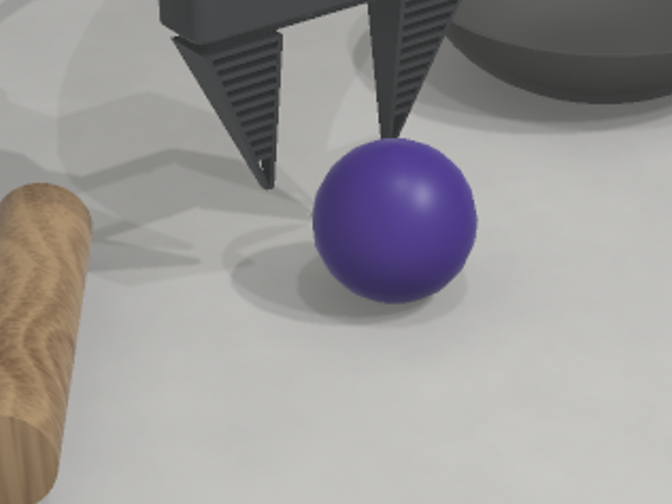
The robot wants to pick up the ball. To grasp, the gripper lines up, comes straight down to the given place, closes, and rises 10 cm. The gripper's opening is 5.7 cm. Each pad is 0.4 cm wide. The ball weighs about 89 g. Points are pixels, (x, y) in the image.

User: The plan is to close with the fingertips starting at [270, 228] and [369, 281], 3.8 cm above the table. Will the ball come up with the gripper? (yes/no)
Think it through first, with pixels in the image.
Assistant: Way in: clear.
Between the pads: nothing. They close 1.1 cm to the side of it.
Answer: no
